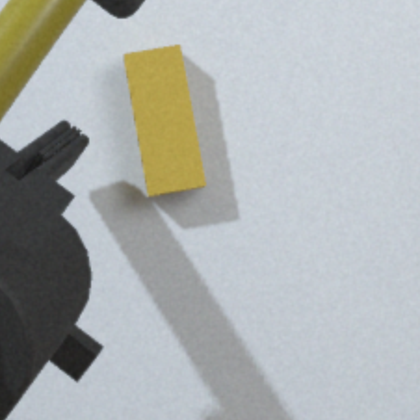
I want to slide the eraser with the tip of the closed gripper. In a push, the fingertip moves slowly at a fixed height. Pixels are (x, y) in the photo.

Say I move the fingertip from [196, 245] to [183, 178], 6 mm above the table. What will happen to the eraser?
It slides along with almost no turn.
